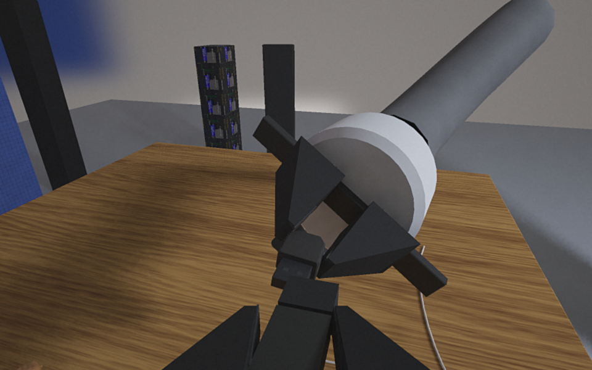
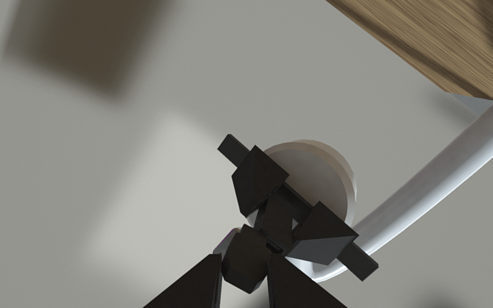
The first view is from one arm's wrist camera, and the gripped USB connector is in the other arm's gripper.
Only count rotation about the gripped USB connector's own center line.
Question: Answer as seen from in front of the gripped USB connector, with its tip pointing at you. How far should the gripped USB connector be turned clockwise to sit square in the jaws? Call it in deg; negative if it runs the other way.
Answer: 26
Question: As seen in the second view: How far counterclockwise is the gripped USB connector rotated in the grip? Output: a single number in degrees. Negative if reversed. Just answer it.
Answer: -26
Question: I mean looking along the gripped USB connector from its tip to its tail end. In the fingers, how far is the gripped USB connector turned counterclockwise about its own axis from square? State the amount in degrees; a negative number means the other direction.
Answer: 26
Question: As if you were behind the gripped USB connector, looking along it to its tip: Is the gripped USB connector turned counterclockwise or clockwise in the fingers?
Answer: clockwise
